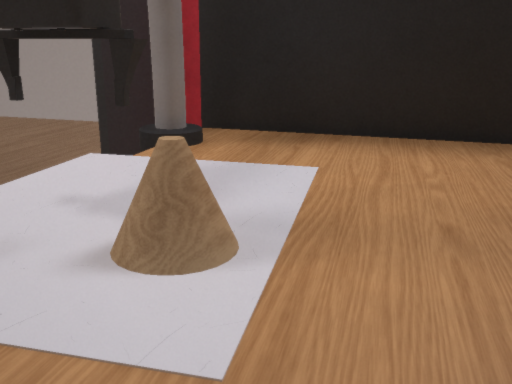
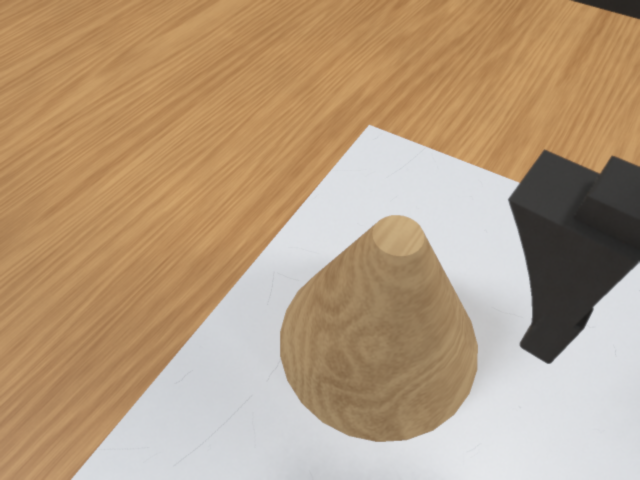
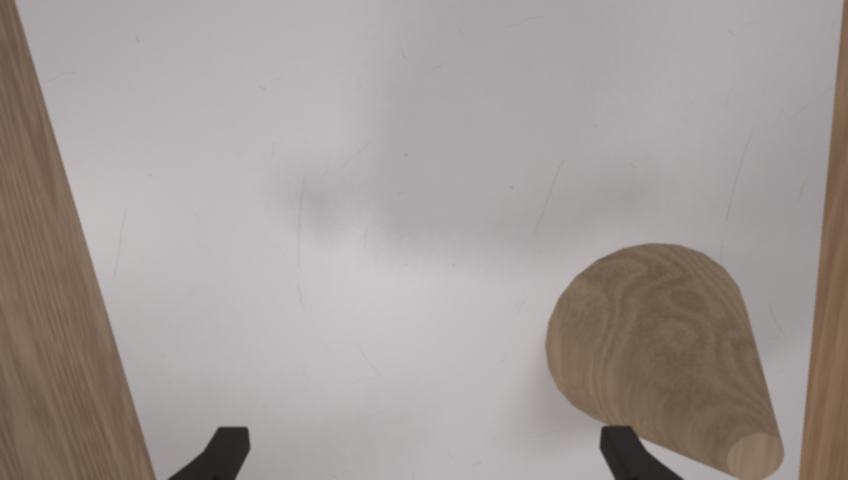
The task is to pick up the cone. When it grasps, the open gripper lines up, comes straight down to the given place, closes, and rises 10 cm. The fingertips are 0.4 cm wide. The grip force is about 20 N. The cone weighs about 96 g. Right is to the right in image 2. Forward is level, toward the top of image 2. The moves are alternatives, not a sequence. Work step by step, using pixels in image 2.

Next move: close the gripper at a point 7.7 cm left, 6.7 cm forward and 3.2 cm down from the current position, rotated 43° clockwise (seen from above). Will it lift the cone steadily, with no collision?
Open fingertips: [324, 181] and [371, 399]
Their height above the table: 5.6 cm
Way in: clear.
The fingers overlap it by 0.2 cm from their tips.
They meet a corner or a slope.
That's too steep for friction to hold.
Answer: No

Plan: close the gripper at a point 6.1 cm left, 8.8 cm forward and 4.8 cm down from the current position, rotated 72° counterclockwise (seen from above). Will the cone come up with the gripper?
Open fingertips: [289, 304] and [463, 201]
Their height above the table: 4.0 cm
Way in: clear.
The fingers overlap it by 2.2 cm from their tips.
They meet a corner or a slope.
That's too steep for friction to hold.
Answer: No
